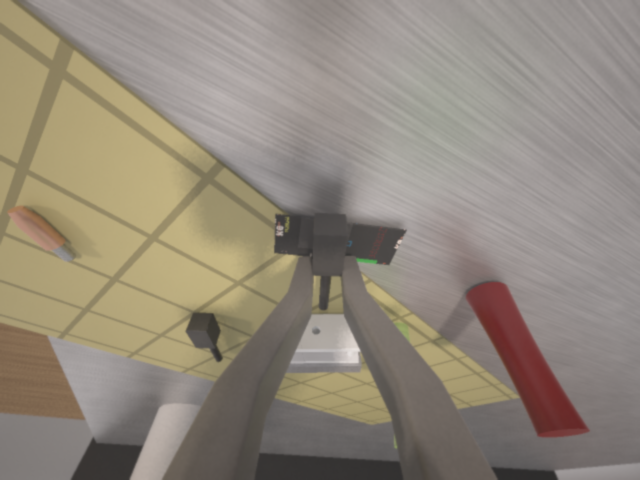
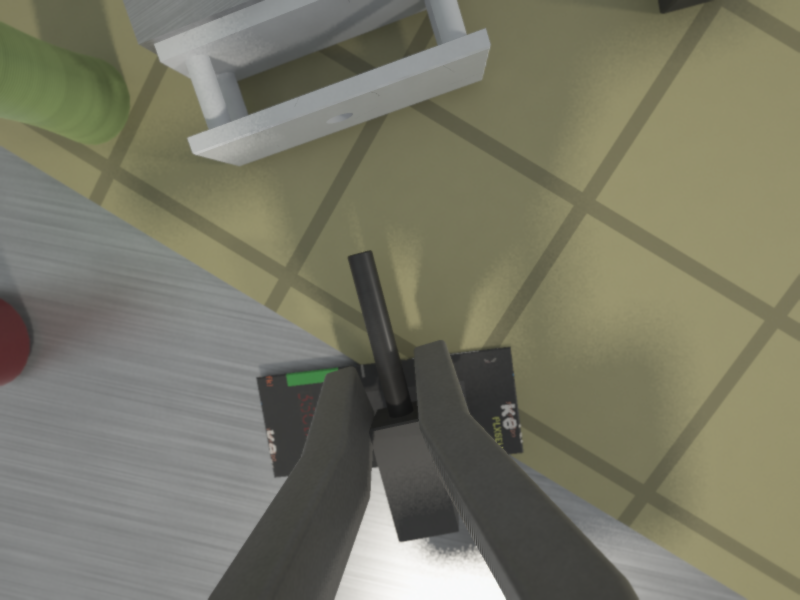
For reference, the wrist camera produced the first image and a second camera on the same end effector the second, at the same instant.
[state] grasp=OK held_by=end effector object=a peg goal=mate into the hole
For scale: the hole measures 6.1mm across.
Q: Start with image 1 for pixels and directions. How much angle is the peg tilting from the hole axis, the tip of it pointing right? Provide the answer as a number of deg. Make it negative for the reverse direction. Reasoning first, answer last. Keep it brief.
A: Tip at (323, 306)
50 mm back along its center line: (328, 249)
If it were straight, that would be at (321, 249)
The difference has a component of 6.6 px right
At about 2.13 px/mm, that's 6.6 / 2.13 = 3.1 mm
Its rear end leans asin(3.1 / 50) = 4° that way, so its tip points left
So: -4
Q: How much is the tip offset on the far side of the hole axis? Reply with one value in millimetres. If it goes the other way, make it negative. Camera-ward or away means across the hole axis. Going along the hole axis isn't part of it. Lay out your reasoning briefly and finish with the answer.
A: Image 1: tip at (323, 306), hole at (316, 330)
Image 2: tip at (359, 252), hole at (339, 118)
Let g be the gap along the axis, d the offset away from image 1's camera, and s the offset to the right in image 1
s ≈ 5.3 mm
In image 1 it looks 13.0 mm out along the axis: 0.44 g + 0.9 d - 0.03 s = 13.0
In image 2 it looks 28.7 mm out along the axis: 0.98 g + 0.22 d + 0.04 s = 28.7
Solving: g = 29.0 mm, d = 0.5 mm
So: +0.5
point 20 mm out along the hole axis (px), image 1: (315, 315)
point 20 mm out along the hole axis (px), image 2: (368, 206)
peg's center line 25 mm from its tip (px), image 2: (387, 357)
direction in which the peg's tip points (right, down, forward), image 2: [-0.25, -0.96, -0.11]
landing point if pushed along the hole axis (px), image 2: (318, 126)
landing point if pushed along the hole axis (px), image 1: (324, 329)
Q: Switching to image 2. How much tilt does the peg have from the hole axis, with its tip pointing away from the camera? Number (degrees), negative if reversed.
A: -1
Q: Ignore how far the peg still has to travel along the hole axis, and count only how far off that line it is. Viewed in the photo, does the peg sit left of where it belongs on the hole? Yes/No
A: Yes
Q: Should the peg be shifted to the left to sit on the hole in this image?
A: No
